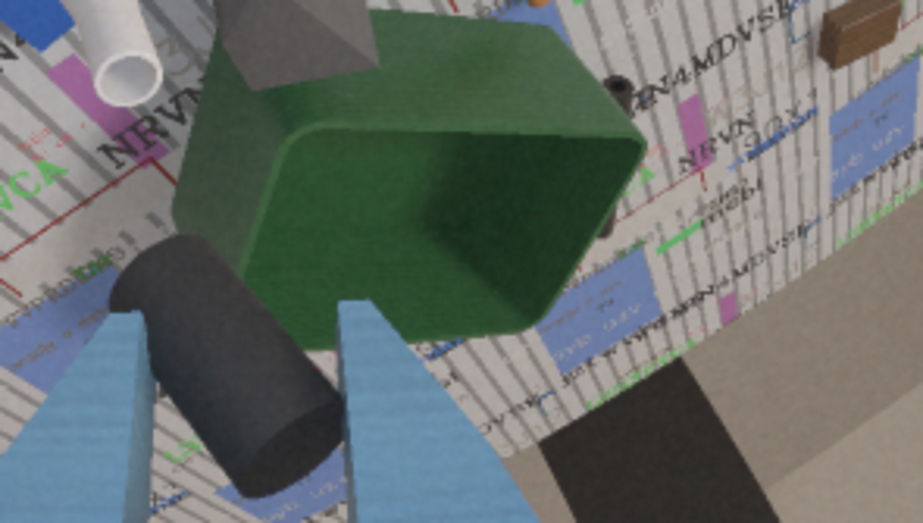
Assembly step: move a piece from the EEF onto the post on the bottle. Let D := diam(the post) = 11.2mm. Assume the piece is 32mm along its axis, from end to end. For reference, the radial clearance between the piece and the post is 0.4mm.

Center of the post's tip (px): [128, 79]
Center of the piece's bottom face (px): [161, 281]
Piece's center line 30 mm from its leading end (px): [289, 443]
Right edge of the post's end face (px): [162, 69]
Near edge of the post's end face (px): [120, 53]
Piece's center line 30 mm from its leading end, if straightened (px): [218, 468]
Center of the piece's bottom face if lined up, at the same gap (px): [186, 251]
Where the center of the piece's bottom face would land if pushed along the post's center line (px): [109, 107]

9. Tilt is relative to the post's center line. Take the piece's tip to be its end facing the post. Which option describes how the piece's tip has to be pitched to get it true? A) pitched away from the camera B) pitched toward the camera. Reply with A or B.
A

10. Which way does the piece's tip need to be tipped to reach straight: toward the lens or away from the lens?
Away from the lens, by 4°.

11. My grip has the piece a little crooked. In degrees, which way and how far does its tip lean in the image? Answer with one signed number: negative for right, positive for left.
17°

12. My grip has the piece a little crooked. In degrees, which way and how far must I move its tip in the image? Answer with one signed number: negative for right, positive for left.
-17°

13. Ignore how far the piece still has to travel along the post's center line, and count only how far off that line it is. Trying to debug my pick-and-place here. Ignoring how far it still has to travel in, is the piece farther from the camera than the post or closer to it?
Farther

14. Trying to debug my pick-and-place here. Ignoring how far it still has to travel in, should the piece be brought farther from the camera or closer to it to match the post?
Closer

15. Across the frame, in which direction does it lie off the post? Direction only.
left

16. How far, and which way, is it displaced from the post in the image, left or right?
4.4 mm left
